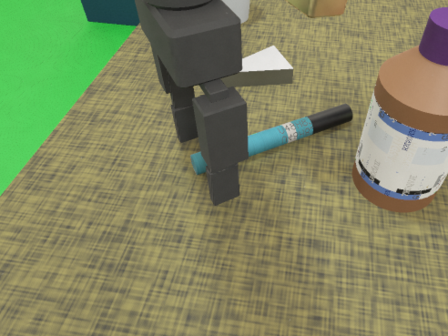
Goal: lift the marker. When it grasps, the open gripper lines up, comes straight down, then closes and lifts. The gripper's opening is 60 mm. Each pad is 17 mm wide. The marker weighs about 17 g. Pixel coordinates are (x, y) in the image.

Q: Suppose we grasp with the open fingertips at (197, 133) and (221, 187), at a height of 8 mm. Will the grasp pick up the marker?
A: Yes.
